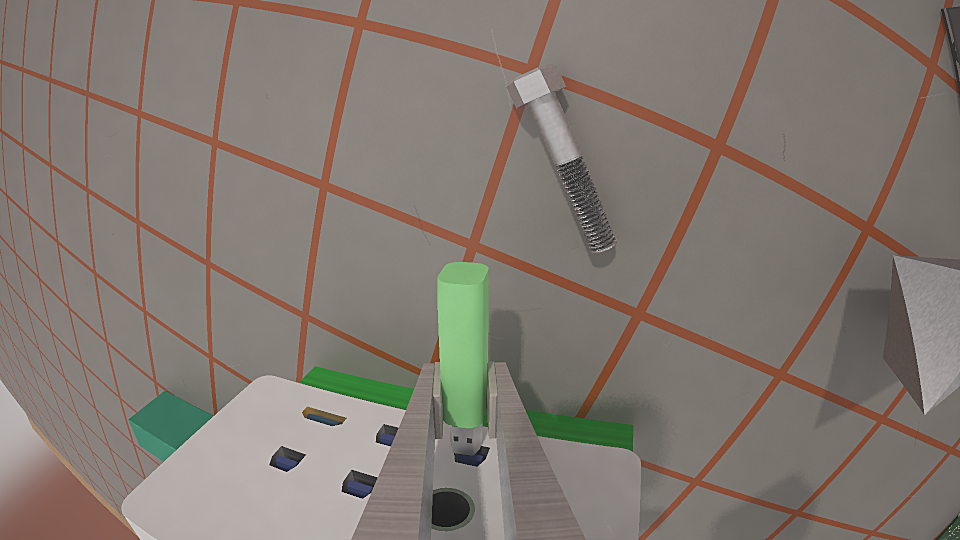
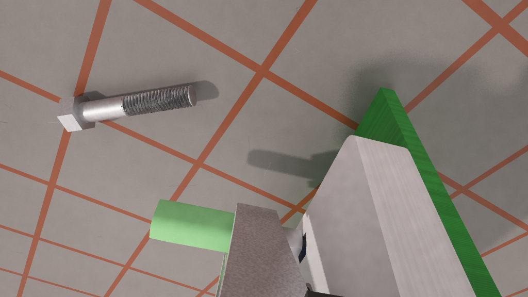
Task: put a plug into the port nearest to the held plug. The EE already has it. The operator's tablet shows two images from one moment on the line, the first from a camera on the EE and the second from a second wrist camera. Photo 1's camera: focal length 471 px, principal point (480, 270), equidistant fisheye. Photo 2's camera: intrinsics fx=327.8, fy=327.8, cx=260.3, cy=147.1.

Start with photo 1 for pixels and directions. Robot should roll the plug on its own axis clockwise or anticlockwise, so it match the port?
clockwise
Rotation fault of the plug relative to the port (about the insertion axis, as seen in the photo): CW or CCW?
CCW
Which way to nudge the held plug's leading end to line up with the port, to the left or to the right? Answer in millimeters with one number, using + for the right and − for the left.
1
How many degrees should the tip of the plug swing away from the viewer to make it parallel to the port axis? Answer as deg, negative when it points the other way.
0
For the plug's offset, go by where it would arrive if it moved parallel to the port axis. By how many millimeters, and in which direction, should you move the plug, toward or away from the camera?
3 mm toward the camera
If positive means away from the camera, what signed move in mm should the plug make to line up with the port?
-3 mm
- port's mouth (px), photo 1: (470, 454)
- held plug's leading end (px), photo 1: (465, 445)
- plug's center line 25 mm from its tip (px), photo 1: (464, 372)
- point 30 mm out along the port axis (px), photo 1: (469, 362)
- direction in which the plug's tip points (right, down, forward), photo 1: [-0.01, 0.92, 0.39]
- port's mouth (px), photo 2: (302, 248)
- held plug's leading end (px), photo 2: (299, 245)
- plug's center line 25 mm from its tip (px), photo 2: (231, 232)
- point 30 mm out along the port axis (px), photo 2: (217, 232)
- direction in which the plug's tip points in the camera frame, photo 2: [0.97, 0.22, 0.13]
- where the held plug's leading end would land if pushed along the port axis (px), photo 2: (299, 245)
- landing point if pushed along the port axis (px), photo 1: (465, 446)
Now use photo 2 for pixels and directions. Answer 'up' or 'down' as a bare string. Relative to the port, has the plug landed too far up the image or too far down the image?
up
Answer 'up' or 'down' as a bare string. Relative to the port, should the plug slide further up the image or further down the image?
down
